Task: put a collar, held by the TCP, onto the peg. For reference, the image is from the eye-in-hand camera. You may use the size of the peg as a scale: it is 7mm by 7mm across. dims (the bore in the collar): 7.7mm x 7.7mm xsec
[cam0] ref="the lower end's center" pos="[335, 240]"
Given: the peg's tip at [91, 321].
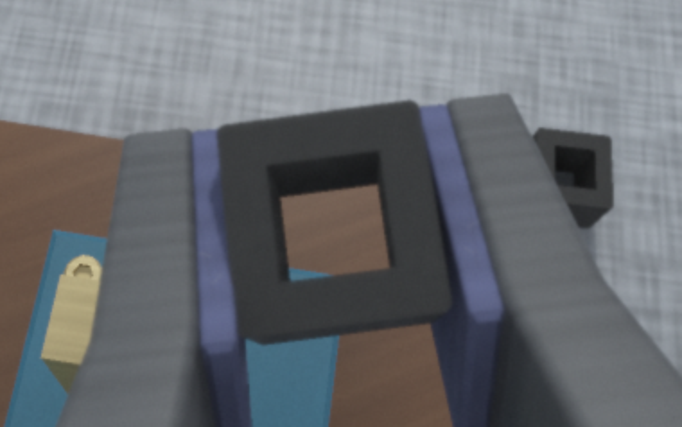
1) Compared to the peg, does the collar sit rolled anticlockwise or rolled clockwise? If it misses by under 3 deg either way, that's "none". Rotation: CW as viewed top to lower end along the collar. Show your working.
Across its lower end, its midline runs from [246, 252] to [424, 229]
Matched to the peg, that would run from [247, 228] to [425, 253]
So it's rolled about 15° anticlockwise
Final answer: Anticlockwise

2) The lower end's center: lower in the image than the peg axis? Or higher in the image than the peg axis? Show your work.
Lower end at [335, 240], peg at [91, 321]
Gap along the axis ≈ 13.1 mm
Pushed straight on, it lands at [320, 278]
Its miss has a component of 46.4 px toward the top of the picture
Scale that way ≈ 11.74 px/mm
Offset = 46.4 / 11.74 = 4.0 mm
Final answer: Higher

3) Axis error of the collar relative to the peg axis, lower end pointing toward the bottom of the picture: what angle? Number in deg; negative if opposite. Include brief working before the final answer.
Lower end at [335, 240]
10 mm back along its center line: [331, 223]
If it were straight, that would be at [350, 204]
The difference has a component of 19.3 px toward the bottom of the picture
At about 13.99 px/mm, that's 19.3 / 13.99 = 1.4 mm
Its top leans asin(1.4 / 10) = 8° that way, so its lower end points toward the top of the picture
Final answer: -8

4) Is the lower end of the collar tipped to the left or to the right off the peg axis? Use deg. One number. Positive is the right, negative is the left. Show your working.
Lower end at [335, 240]
10 mm back along its center line: [331, 223]
If it were straight, that would be at [350, 204]
The difference has a component of 18.2 px to the left
At about 14.12 px/mm, that's 18.2 / 14.12 = 1.3 mm
Its top leans asin(1.3 / 10) = 7° that way, so its lower end points to the right
Final answer: 7
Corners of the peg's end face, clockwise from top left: [60, 274], [140, 287], [122, 371], [40, 357]
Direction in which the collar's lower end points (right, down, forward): [0.06, 0.35, 0.93]
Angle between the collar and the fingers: 61 deg
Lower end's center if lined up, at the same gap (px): [76, 288]
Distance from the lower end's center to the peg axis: 20.2 mm
